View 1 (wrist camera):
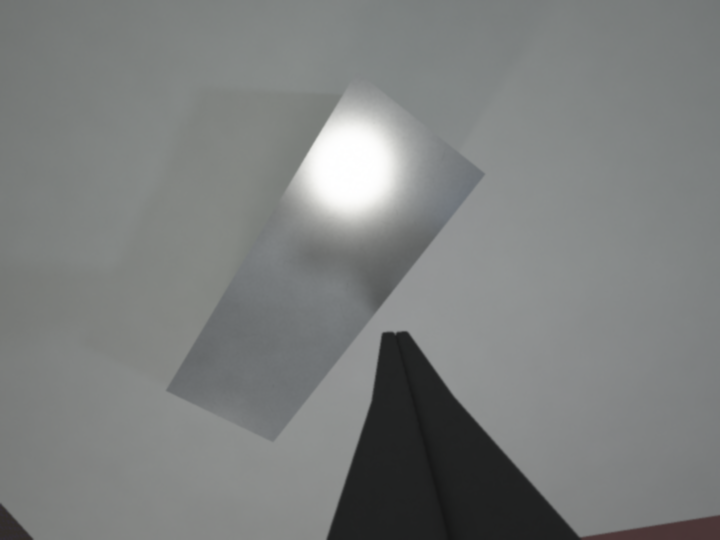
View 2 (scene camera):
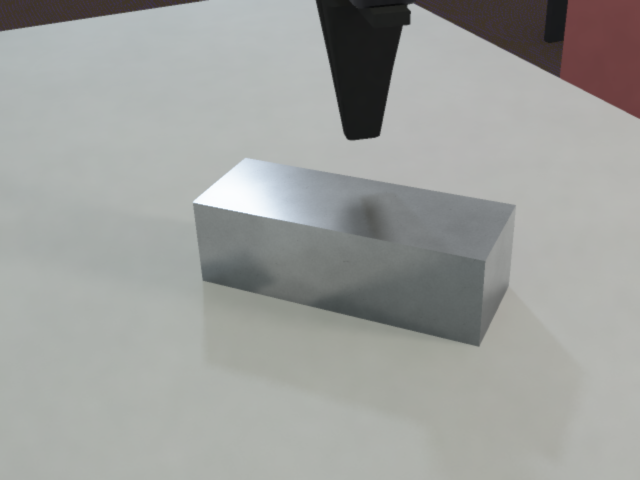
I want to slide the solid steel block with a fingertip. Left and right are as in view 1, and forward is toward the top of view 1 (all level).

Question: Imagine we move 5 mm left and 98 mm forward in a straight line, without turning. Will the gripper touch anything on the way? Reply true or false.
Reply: false
